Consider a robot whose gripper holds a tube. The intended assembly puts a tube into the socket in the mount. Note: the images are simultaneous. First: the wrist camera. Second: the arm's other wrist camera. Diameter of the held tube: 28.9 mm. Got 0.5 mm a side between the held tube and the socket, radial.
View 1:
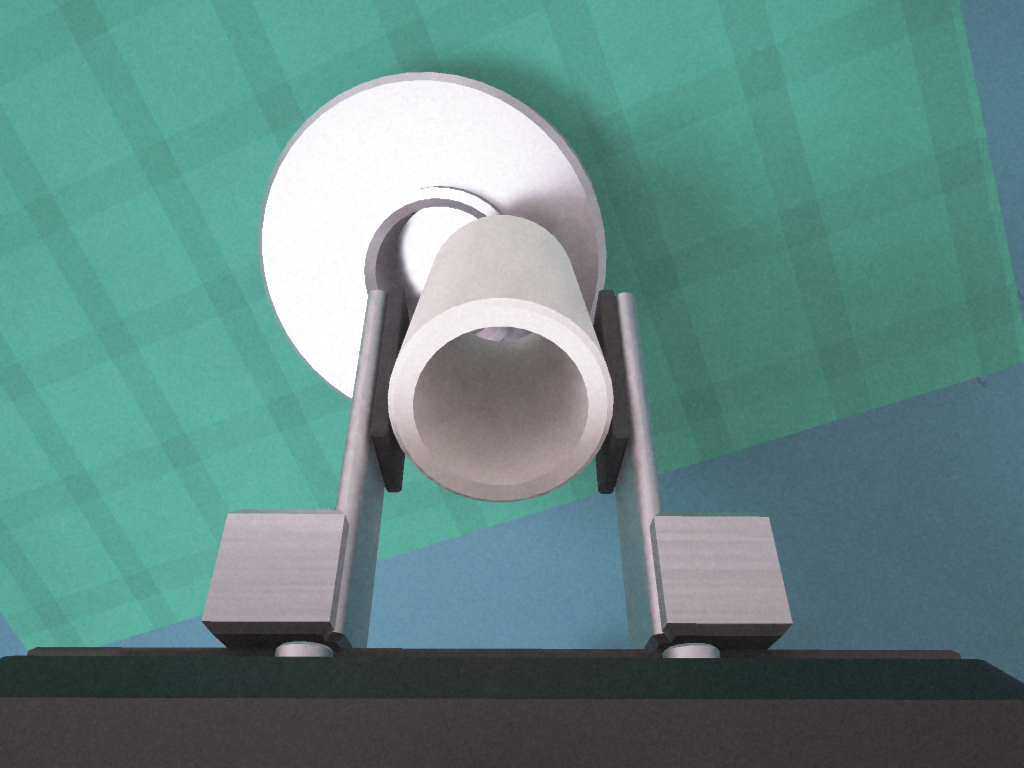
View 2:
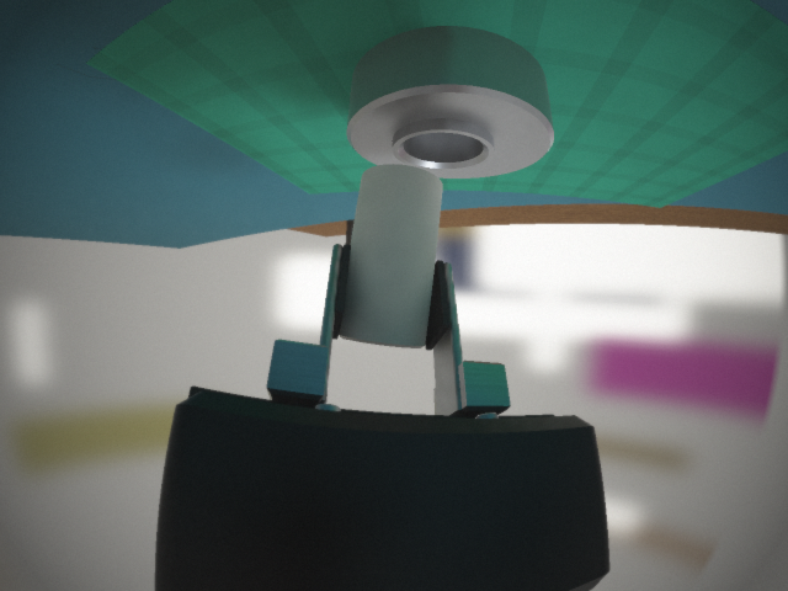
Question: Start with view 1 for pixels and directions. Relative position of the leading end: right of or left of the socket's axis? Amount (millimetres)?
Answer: 15.1 mm right
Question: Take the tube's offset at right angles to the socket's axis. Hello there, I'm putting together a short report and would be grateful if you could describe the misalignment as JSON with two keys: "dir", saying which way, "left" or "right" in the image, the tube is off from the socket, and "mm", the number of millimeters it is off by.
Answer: {"dir": "right", "mm": 15.1}
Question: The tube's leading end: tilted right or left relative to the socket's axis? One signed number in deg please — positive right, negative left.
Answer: -6.1
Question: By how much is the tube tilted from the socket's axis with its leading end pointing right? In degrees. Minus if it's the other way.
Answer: -6.1
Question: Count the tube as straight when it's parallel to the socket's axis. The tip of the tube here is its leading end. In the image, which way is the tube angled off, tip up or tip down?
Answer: Tip up
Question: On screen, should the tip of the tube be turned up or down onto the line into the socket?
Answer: down
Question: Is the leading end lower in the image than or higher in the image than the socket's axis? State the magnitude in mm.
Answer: 0.7 mm higher
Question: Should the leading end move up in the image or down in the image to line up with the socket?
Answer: down
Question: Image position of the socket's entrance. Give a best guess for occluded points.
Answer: (440, 278)
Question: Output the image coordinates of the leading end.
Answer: (501, 288)
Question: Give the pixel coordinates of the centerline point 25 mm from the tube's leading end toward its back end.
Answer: (501, 330)
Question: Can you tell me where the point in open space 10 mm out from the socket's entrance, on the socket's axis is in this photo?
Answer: (430, 286)
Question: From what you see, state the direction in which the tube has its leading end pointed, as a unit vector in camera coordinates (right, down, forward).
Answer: [-0.01, -0.40, 0.92]
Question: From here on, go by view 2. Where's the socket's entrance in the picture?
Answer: (443, 152)
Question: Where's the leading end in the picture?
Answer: (402, 183)
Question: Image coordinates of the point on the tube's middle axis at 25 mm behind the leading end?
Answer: (393, 250)
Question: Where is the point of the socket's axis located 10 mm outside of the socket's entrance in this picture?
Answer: (443, 177)
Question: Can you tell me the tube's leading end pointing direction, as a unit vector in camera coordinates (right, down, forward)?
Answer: [0.13, -0.99, 0.08]
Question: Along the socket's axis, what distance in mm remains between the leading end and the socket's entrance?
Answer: 13.7 mm
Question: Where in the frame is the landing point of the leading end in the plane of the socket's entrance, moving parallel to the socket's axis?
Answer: (403, 148)
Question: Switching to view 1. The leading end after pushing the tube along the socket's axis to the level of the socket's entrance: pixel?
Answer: (508, 275)
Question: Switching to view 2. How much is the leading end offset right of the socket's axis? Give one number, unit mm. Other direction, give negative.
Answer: -14.8
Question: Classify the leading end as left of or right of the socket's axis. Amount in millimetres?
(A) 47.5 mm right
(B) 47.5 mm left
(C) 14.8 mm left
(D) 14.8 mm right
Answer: C
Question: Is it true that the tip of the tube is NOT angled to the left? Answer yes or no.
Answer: yes
